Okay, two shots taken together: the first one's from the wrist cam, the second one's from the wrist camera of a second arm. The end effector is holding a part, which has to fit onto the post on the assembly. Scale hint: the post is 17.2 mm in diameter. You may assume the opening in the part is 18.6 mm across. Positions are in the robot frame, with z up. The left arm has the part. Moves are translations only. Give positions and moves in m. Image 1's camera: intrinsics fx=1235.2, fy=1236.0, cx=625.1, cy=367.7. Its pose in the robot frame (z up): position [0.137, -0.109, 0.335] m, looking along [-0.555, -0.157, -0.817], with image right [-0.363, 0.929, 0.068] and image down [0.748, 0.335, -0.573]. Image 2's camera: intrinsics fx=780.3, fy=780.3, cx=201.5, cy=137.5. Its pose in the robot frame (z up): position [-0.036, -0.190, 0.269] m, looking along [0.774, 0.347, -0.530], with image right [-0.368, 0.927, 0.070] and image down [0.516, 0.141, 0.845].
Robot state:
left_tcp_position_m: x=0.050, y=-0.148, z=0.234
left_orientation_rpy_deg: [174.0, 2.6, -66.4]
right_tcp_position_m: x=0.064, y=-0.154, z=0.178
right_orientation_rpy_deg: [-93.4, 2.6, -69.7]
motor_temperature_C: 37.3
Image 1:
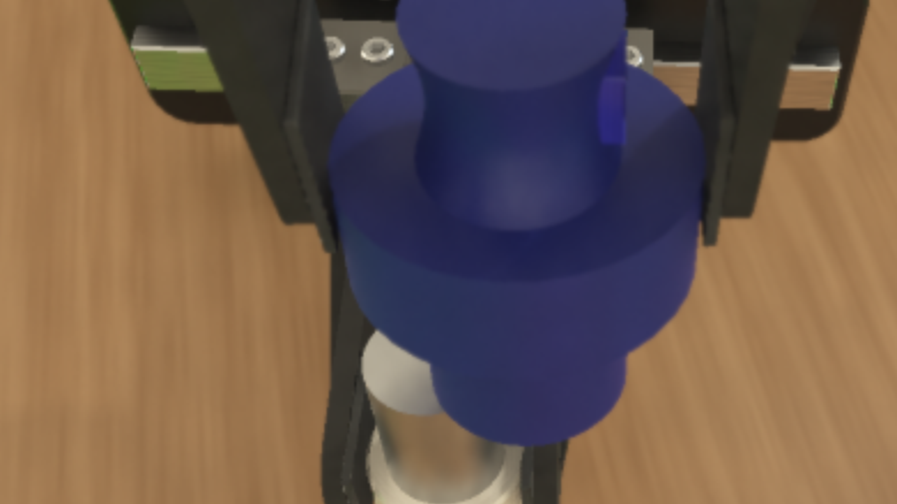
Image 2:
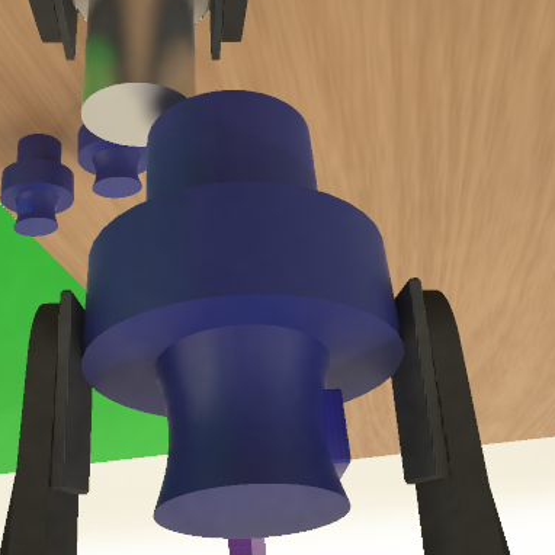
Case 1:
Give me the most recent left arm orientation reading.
[174.0, 2.6, -66.4]

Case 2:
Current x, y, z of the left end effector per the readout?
x=0.050, y=-0.148, z=0.234

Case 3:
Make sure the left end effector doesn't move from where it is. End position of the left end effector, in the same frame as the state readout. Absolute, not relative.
x=0.050, y=-0.148, z=0.234
